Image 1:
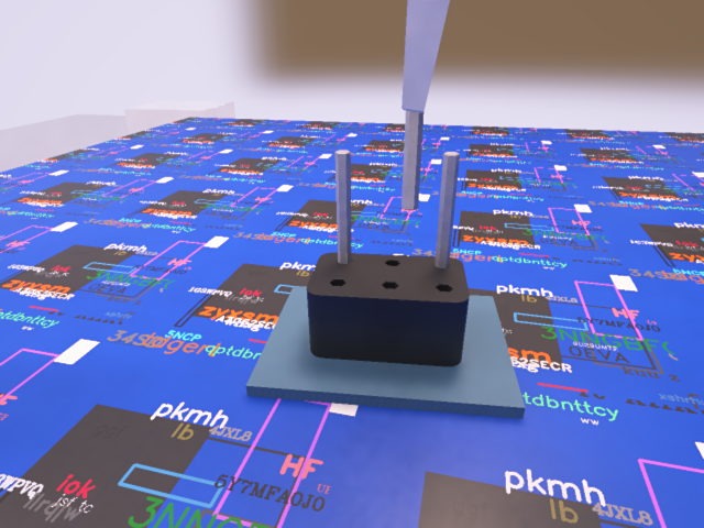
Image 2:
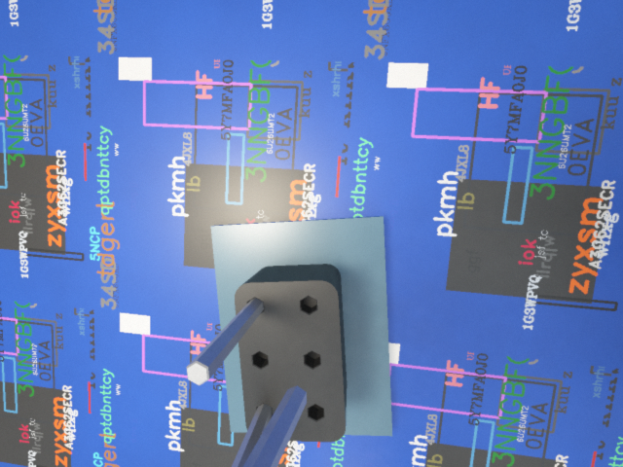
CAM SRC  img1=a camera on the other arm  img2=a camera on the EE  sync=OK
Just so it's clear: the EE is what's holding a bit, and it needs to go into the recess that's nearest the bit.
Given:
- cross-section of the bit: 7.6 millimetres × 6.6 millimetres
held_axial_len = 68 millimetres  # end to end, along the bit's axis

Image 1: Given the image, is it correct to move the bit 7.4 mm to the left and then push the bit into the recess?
Not yet. Tilt the bit's back end 8° toward the viewer, pivoting on its tip. Turn it 3° anticlockwise, as seen from its back end. Then make that move, and guide it straight in.
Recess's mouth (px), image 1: [390, 284]
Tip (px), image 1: [409, 209]
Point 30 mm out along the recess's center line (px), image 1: [392, 227]
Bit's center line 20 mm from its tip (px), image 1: [412, 163]
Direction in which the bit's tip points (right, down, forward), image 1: [-0.01, 0.94, 0.33]
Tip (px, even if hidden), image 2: [297, 395]
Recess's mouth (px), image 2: [312, 360]
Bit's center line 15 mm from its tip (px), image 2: [282, 424]
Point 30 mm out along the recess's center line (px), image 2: [302, 399]
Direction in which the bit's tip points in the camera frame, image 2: [0.26, -0.12, 0.96]
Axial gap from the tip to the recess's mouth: 39.1 mm
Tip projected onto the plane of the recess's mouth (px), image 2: [311, 344]
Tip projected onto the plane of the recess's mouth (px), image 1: [405, 285]
